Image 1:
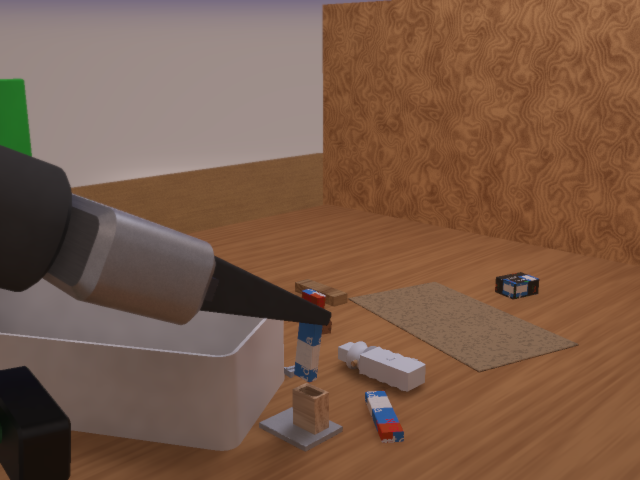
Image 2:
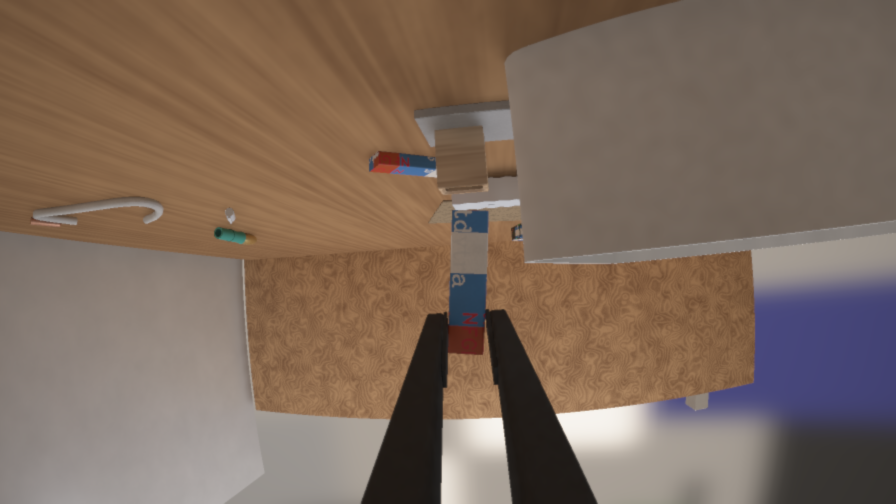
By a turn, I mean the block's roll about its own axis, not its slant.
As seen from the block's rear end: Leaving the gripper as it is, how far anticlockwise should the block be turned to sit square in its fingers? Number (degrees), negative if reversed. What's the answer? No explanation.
-6
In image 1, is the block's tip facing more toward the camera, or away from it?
Away
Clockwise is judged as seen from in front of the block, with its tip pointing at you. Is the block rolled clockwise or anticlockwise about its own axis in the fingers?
Clockwise
